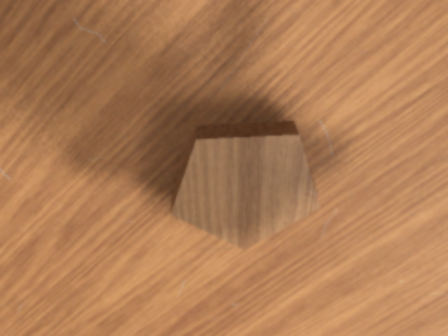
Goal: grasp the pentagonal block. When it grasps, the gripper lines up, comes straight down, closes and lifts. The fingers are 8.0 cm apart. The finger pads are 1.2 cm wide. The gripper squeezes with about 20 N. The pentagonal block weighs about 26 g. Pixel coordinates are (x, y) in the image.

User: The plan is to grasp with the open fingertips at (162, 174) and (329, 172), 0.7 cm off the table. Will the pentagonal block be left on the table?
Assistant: No.
